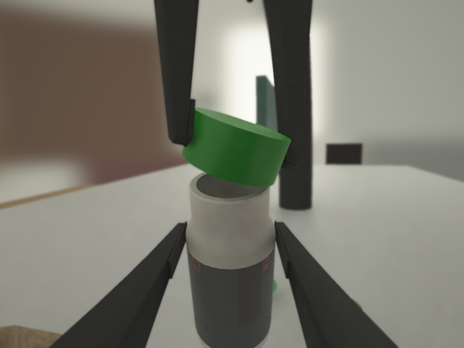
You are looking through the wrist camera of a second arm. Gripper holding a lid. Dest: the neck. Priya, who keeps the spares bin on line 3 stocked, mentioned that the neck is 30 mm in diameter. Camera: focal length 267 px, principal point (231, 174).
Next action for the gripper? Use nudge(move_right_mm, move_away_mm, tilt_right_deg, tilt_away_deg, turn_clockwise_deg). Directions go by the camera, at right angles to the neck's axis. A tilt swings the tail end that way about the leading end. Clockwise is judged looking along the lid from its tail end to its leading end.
nudge(0.0, -0.6, -19, -7, 0)
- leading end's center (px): (228, 166)
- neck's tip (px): (229, 182)
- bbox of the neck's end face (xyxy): [190, 167, 268, 201]
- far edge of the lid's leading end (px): (227, 155)
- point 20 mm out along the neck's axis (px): (227, 129)
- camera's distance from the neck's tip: 9.9 cm
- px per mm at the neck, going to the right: 2.7
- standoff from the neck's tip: 6.1 mm
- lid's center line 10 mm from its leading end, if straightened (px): (228, 139)
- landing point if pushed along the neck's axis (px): (229, 181)
